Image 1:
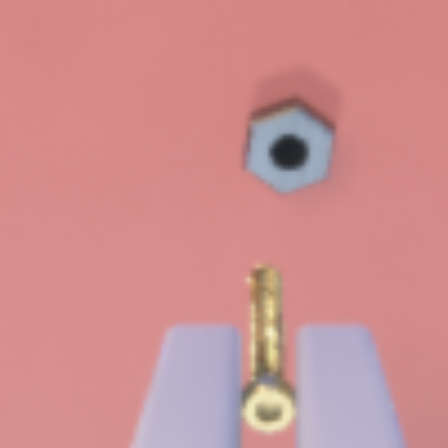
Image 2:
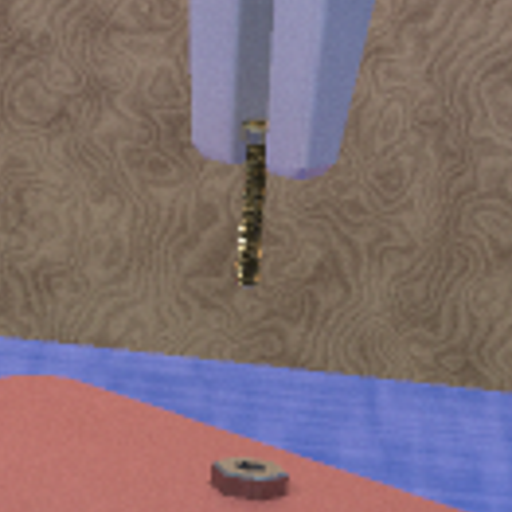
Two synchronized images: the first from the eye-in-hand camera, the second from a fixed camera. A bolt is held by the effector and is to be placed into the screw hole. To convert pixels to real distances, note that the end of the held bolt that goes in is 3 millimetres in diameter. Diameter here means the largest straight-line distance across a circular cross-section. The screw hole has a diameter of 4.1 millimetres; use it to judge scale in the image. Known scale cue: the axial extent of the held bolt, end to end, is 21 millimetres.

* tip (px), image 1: [265, 277]
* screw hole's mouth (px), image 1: [289, 152]
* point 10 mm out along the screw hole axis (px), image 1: [290, 193]
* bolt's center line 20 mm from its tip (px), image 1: [268, 402]
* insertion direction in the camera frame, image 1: [0.00, -0.41, 0.91]
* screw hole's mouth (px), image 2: [250, 466]
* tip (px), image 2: [247, 284]
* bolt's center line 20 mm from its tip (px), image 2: [258, 134]
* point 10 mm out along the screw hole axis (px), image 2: [259, 392]
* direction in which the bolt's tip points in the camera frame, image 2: [-0.05, 0.95, 0.32]
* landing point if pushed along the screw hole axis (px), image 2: [226, 465]
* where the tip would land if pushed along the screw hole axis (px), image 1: [266, 171]

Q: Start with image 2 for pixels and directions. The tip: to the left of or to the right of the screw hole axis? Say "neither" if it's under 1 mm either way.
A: left

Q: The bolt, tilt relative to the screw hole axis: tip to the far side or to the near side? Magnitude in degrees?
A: far side, 5 degrees

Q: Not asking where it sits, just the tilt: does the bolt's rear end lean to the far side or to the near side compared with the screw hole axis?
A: near side

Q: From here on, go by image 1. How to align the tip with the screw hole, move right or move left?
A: right
